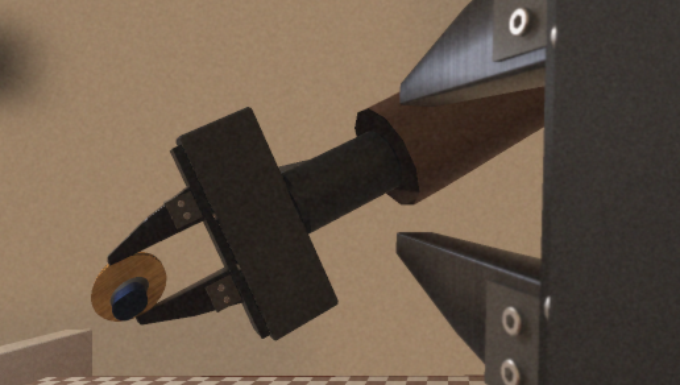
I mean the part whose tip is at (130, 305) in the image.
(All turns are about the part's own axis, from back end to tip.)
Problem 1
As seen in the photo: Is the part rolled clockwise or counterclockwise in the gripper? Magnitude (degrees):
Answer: 8° counterclockwise

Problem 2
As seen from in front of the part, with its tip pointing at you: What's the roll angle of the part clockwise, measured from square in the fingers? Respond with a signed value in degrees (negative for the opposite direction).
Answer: -8
